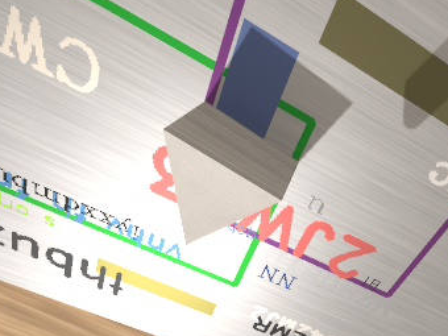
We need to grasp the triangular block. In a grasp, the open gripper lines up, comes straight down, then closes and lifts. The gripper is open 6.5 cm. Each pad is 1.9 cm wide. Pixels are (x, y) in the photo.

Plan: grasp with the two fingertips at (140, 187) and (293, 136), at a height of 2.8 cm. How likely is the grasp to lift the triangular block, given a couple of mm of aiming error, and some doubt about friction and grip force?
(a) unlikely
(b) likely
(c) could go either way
c
